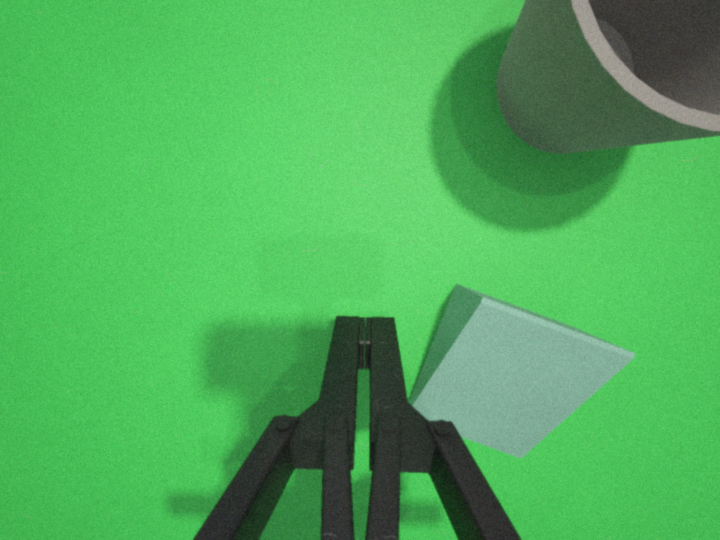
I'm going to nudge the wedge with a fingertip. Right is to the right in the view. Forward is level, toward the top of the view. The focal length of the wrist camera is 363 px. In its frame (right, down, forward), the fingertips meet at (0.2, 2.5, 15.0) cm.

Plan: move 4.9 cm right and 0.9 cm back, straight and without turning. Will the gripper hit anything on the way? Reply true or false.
true

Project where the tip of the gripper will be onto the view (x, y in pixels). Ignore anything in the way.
(484, 351)

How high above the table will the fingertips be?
1.4 cm
